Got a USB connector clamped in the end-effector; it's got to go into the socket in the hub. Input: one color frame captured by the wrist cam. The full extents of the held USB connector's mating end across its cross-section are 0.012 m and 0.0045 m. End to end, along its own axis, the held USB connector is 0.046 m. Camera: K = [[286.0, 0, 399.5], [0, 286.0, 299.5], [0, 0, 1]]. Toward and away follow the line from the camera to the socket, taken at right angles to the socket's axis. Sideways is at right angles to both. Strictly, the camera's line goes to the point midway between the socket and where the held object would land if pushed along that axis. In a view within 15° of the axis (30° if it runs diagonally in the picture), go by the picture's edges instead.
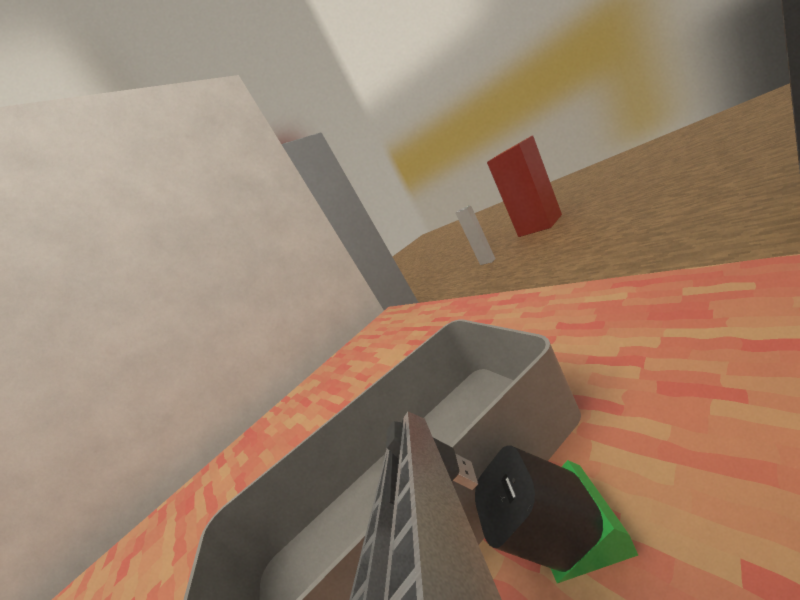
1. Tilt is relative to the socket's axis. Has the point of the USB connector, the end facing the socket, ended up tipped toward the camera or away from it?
Away from it
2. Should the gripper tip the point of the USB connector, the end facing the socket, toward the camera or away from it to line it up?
Toward the camera
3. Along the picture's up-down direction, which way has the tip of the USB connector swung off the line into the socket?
Downward
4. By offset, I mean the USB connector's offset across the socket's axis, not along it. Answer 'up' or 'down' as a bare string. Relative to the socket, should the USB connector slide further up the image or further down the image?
up
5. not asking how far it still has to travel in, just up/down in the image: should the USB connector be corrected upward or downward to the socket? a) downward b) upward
b
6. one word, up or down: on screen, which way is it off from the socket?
down
